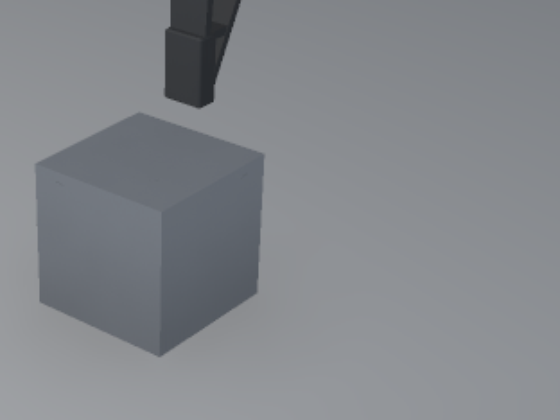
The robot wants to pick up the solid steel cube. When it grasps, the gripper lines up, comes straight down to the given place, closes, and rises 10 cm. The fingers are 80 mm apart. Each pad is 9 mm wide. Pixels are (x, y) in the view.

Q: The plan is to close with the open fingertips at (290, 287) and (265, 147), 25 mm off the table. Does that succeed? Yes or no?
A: No
